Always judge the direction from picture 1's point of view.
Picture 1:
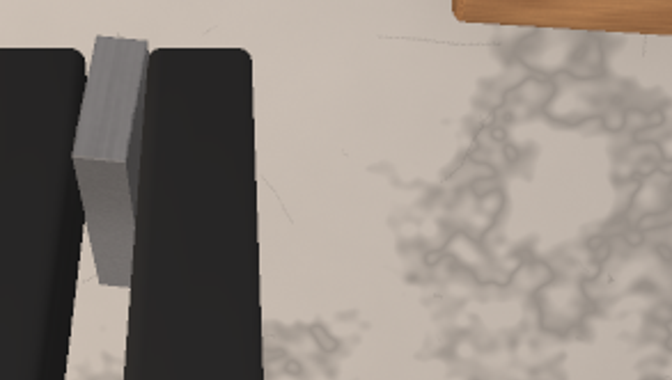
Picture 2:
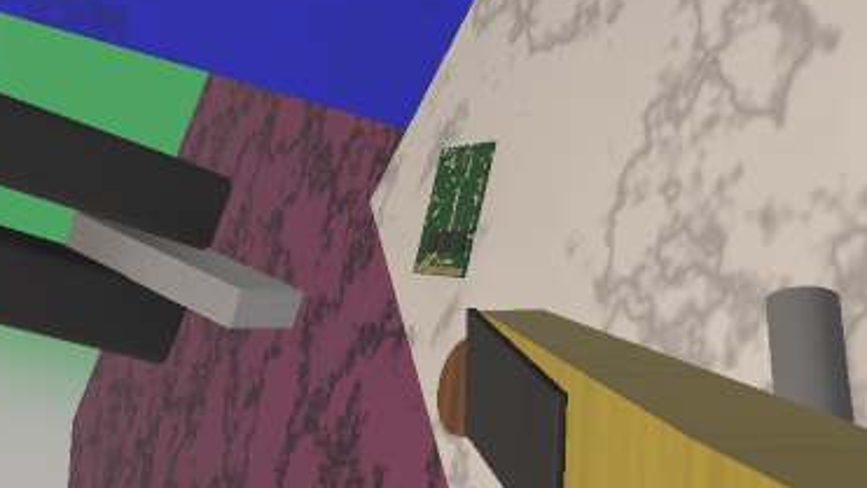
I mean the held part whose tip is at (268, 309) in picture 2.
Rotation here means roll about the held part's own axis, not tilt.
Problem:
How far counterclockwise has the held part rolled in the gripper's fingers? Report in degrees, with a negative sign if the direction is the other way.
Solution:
-7
